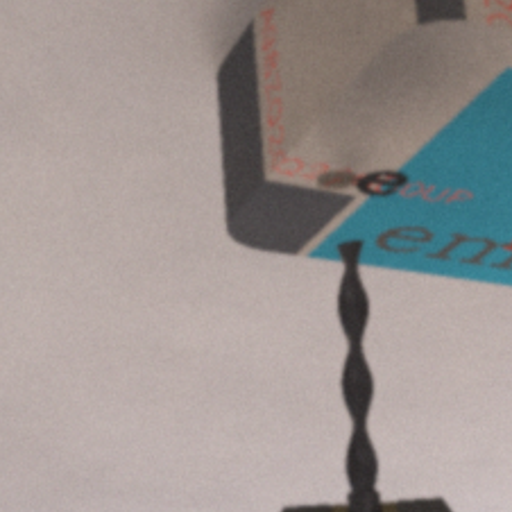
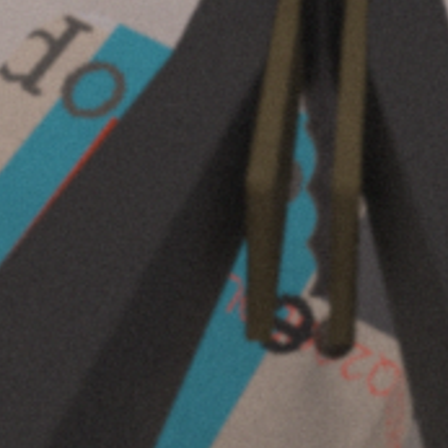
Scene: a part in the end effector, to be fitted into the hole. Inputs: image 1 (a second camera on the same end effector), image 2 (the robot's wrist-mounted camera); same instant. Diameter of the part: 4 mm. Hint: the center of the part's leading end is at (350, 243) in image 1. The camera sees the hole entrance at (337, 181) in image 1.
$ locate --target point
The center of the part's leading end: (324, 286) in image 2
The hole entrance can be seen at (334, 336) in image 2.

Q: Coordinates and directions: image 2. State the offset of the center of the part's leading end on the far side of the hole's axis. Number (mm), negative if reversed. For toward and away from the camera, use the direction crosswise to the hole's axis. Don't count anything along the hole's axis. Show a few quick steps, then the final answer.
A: Image 2: leading end at (324, 286), hole at (334, 336)
Image 1: leading end at (350, 243), hole at (337, 181)
Let g be the gap along the axis, d the offset away from image 2's camera, and s the offset to the right in image 2
s ≈ -0.6 mm
In image 2 it looks 5.0 mm out along the axis: 0.39 g + 0.92 d = 5.0
In image 1 it looks 7.8 mm out along the axis: 0.89 g + 0.45 d + 0.06 s = 7.8
Solving: g = 7.7 mm, d = 2.2 mm
=> 2.2
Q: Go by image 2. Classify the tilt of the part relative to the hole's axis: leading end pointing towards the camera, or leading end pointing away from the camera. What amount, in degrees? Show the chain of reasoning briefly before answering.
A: Leading end at (324, 286)
30 mm back along its center line: (324, 116)
If it were straight, that would be at (311, 145)
The difference has a component of 27.6 px away from the camera
At about 9.35 px/mm, that's 27.6 / 9.35 = 3.0 mm
Its back end leans asin(3.0 / 30) = 6° that way, so its leading end points towards the camera
=> 6 degrees towards
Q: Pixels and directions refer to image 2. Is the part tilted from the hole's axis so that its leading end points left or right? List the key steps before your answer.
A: Leading end at (324, 286)
30 mm back along its center line: (324, 116)
If it were straight, that would be at (311, 145)
The difference has a component of 15.2 px right
At about 10.43 px/mm, that's 15.2 / 10.43 = 1.5 mm
Its back end leans asin(1.5 / 30) = 3° that way, so its leading end points left
=> left
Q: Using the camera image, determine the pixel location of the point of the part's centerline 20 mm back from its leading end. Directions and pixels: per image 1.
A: (358, 399)
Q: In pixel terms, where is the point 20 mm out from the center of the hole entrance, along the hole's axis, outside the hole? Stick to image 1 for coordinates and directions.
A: (350, 330)
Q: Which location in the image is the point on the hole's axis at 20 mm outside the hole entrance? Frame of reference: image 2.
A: (327, 253)
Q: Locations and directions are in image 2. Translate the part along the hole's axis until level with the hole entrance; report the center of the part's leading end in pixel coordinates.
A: (327, 316)
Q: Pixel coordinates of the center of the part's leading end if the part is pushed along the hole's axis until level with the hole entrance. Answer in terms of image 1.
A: (345, 188)
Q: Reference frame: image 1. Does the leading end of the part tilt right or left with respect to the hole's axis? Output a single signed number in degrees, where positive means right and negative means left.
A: 2
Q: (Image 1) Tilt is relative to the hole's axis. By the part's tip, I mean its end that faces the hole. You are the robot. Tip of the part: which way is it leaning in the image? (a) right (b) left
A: a
